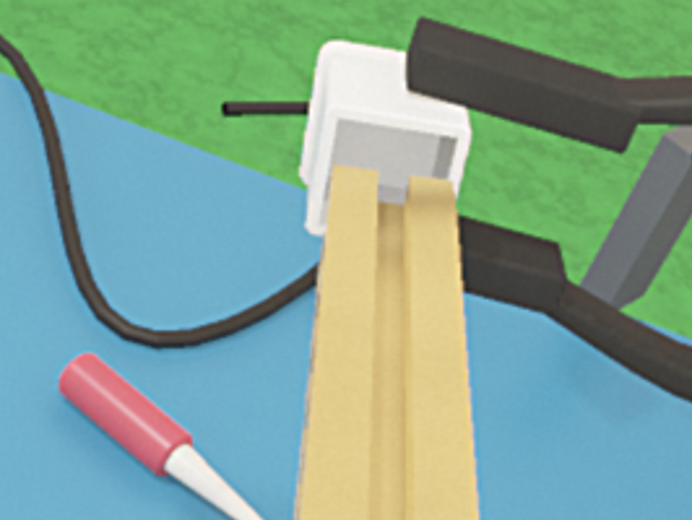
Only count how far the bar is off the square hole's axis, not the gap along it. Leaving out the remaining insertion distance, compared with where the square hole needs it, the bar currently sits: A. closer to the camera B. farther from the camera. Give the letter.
B
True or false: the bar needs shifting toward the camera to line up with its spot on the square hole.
True
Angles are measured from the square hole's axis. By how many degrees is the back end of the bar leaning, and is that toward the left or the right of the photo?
2.1°, toward the left.
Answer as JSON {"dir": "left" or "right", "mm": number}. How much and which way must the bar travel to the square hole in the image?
{"dir": "right", "mm": 0.8}
